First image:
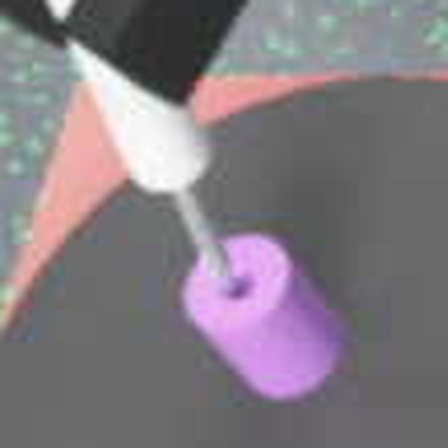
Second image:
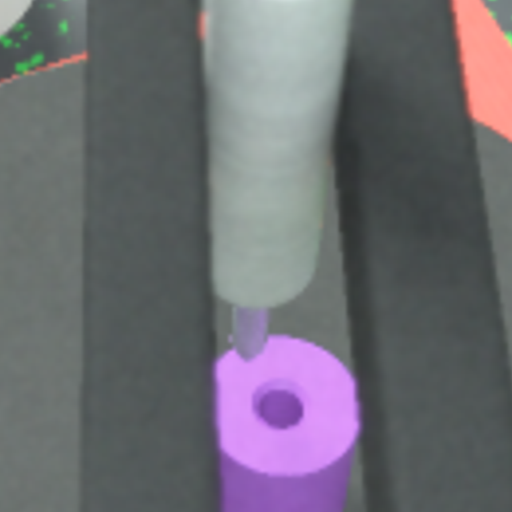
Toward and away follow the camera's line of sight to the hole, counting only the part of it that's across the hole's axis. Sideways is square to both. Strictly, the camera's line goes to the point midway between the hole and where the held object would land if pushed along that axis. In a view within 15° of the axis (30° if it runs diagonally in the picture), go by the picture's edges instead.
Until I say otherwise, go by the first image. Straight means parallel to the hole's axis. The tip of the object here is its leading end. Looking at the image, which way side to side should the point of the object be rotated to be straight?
Right
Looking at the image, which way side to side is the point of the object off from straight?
Left
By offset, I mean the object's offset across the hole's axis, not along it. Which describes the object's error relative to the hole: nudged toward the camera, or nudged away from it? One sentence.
It's nudged toward the camera.
